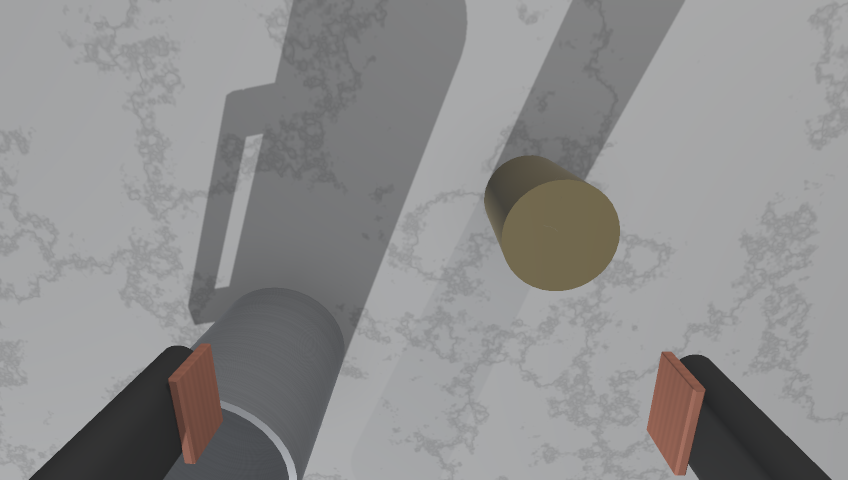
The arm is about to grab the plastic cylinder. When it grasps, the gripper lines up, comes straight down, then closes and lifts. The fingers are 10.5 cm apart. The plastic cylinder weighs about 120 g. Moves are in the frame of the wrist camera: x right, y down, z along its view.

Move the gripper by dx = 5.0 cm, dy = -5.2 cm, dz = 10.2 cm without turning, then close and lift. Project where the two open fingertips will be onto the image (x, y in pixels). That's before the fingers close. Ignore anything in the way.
[422, 203] and [648, 205]

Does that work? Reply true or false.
true
